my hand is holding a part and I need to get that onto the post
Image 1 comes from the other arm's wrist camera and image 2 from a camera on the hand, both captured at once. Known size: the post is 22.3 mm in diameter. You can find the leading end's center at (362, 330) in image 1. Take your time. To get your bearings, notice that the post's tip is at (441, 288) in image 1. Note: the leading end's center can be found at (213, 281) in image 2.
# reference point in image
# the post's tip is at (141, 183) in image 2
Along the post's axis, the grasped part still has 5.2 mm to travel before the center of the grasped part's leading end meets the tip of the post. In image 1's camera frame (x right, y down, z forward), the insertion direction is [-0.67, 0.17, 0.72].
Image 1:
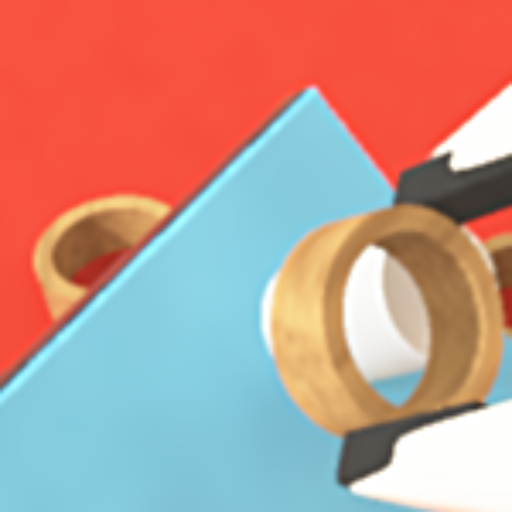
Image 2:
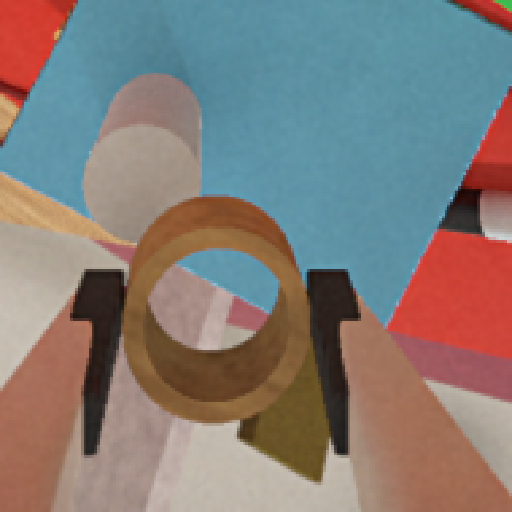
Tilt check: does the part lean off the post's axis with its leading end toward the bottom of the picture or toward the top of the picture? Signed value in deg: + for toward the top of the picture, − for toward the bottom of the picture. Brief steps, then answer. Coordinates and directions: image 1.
Leading end at (362, 330)
10 mm back along its center line: (408, 322)
If it were straight, that would be at (406, 318)
The difference has a component of 4.4 px toward the bottom of the picture
At about 7.52 px/mm, that's 4.4 / 7.52 = 0.6 mm
Its tail end leans asin(0.6 / 10) = 3° that way, so its leading end points toward the top of the picture
Answer: 3

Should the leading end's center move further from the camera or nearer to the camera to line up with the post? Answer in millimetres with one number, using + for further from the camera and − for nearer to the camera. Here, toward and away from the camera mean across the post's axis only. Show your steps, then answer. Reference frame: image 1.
Image 1: leading end at (362, 330), post at (441, 288)
Image 2: leading end at (213, 281), post at (141, 183)
Let g be the gap along the axis, d the offset away from image 1's camera, and s the offset downward in image 1
s ≈ 2.7 mm
In image 1 it looks -12.1 mm out along the axis: 0.65 g + 0.76 d - 0.01 s = -12.1
In image 2 it looks 13.2 mm out along the axis: 0.44 g - 0.63 d - 0.64 s = 13.2
Solving: g = 5.0 mm, d = -20.2 mm
Answer: 20.2

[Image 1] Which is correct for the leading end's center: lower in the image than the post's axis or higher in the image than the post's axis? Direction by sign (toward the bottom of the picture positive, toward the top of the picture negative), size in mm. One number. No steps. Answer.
2.7

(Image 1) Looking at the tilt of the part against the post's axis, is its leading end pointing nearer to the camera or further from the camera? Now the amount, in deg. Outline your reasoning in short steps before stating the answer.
If it were straight, the part would be seen about 37° from end-on
It's seen about 38° from end-on
Its tail end leans 38 - 37 = 1° further from the camera, so its leading end points nearer to the camera
Answer: Nearer, 1°
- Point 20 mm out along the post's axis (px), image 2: (129, 244)
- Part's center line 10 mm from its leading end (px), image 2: (216, 316)
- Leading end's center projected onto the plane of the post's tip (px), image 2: (212, 264)
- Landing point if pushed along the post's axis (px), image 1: (340, 336)

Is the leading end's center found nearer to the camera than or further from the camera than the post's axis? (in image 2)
Further

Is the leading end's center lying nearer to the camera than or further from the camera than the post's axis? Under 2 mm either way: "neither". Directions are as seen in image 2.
Further
